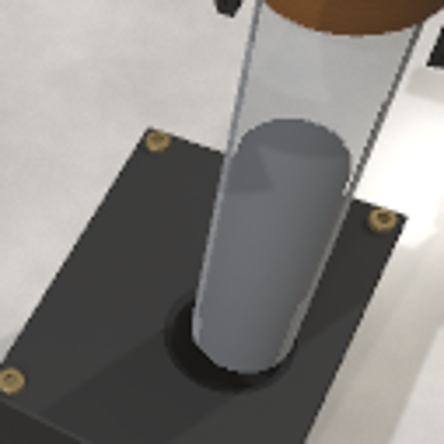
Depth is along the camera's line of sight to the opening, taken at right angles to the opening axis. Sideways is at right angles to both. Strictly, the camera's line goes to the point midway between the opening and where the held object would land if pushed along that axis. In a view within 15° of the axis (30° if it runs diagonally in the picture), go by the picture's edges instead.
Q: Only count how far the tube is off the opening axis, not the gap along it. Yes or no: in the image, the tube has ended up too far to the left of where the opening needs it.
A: No
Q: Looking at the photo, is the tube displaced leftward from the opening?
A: No
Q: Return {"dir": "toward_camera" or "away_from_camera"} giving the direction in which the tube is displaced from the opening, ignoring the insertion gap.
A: {"dir": "away_from_camera"}
